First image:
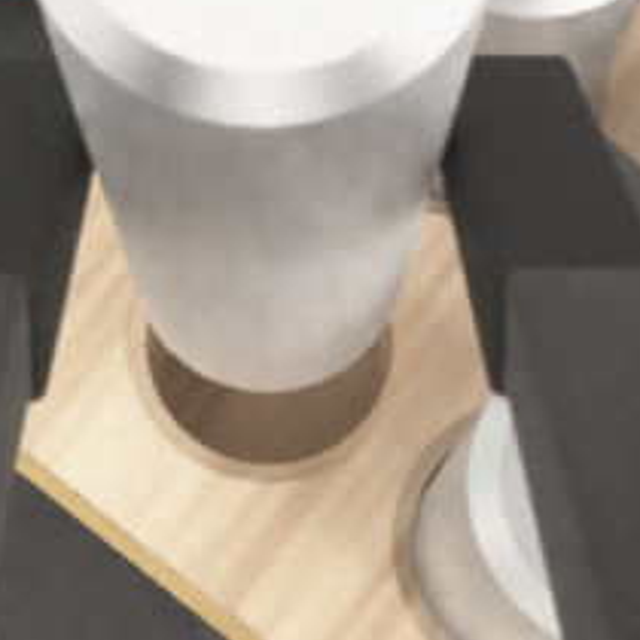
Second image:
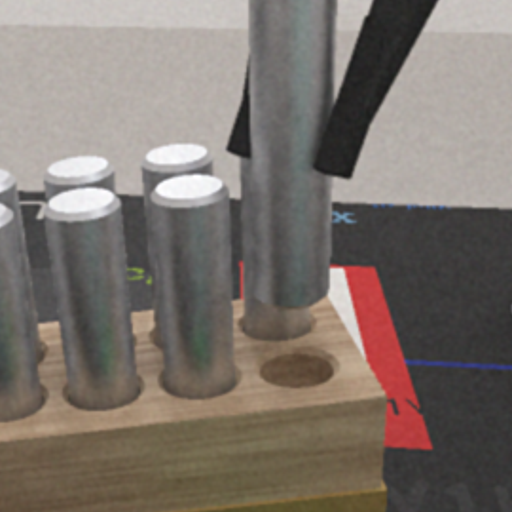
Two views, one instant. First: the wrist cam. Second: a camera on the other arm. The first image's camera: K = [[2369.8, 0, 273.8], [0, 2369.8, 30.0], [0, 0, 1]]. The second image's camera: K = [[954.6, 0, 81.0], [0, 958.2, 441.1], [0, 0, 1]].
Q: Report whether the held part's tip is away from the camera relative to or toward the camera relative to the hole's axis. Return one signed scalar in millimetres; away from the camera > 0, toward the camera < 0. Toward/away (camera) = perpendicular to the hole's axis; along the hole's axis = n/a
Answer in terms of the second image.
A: -2
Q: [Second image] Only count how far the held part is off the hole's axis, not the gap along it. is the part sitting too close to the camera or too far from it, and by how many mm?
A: too close to the camera, 2 mm
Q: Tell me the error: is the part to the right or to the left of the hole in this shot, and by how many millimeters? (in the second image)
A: To the left, 2 millimeters
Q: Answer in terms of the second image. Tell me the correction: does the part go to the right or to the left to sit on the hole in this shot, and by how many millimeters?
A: To the right, 2 millimeters
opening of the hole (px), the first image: [269, 336]
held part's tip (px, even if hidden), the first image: [268, 259]
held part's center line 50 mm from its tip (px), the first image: [266, 122]
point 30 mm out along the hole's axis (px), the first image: [267, 284]
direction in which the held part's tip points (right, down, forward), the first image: [0.00, 0.27, 0.96]
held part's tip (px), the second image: [291, 296]
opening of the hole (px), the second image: [296, 366]
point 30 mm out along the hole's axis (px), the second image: [297, 282]
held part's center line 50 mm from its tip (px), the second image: [291, 136]
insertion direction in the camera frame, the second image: [0.12, 0.83, 0.55]
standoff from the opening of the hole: 26 mm
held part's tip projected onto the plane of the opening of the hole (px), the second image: [290, 369]
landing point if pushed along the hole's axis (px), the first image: [269, 308]
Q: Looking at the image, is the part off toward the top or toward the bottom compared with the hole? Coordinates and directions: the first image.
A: It's off toward the top of the image.
